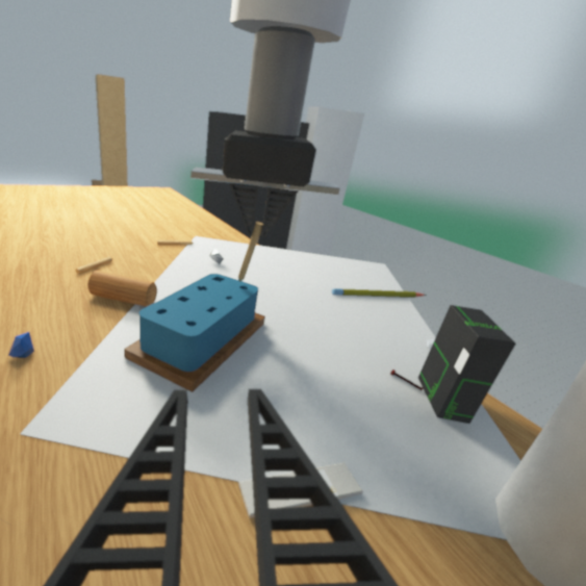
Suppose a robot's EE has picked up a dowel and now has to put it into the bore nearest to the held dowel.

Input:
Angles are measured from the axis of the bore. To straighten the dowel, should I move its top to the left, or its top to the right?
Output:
Top to the left
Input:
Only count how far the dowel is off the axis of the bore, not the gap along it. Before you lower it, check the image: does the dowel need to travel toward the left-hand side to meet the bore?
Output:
No
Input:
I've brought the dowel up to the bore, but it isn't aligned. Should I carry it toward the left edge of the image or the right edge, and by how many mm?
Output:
The right edge, 4.8 mm
